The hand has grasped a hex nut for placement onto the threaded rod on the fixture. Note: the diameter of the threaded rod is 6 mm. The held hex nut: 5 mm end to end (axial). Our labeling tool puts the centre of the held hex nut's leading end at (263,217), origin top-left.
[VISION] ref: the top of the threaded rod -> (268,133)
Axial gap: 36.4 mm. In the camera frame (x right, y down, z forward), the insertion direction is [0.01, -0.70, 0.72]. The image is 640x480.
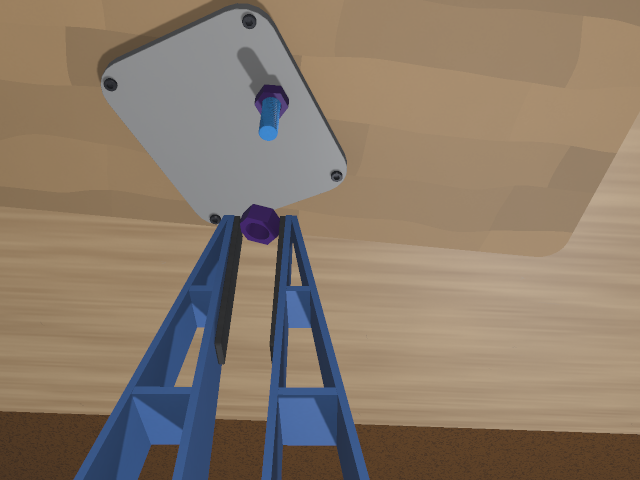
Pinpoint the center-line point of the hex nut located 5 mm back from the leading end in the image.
(257,231)
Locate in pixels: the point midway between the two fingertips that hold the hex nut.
(261,225)
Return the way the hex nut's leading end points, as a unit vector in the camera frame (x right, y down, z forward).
[0.25, -0.76, 0.60]
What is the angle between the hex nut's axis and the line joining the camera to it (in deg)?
53°
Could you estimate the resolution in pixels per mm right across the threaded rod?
3.3
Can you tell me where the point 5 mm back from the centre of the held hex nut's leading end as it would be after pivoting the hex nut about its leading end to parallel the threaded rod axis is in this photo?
(261,229)
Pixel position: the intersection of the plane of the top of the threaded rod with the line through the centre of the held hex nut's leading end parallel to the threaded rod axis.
(272,137)
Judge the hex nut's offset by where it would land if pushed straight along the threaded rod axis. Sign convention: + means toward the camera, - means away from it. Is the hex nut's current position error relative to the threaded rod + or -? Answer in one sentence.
The error is -.
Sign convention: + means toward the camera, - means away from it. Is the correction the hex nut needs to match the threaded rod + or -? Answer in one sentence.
The correction is +.
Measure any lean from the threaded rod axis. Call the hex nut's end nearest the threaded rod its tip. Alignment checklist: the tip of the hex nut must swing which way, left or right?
left
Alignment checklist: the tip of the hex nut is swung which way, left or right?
right
